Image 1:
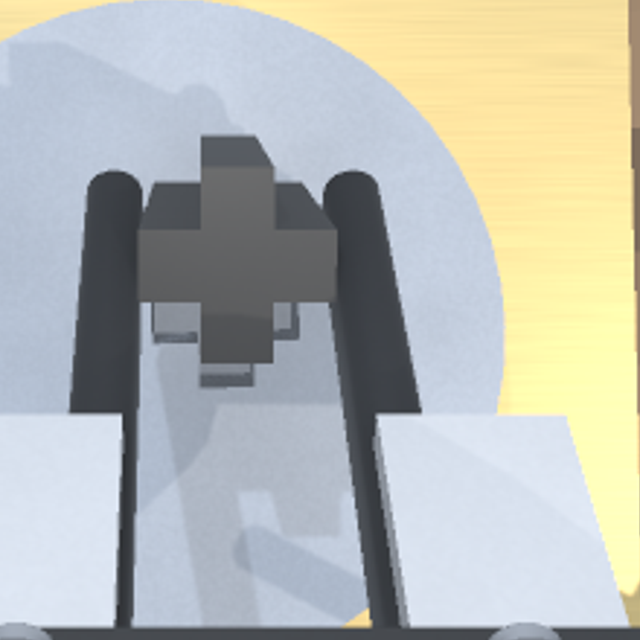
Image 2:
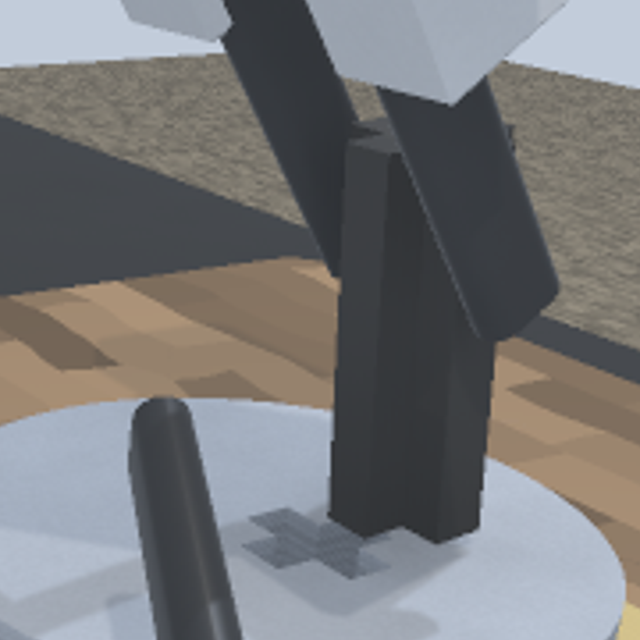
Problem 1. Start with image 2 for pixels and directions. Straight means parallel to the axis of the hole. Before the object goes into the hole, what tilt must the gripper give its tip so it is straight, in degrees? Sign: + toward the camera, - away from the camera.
+4°
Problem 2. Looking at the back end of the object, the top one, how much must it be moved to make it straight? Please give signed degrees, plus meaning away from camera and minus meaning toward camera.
+4°
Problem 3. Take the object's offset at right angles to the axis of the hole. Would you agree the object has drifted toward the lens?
No
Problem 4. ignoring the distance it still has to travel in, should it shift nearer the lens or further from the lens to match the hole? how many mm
nearer the lens, 9.8 mm
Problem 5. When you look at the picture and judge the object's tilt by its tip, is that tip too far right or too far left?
The tip is too far right.
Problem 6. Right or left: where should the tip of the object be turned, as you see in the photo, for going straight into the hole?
left
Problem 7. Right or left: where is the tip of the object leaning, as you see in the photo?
right
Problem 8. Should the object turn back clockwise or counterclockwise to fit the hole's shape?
counterclockwise
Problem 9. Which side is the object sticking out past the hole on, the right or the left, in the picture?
right
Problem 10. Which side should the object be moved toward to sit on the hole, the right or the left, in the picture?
left
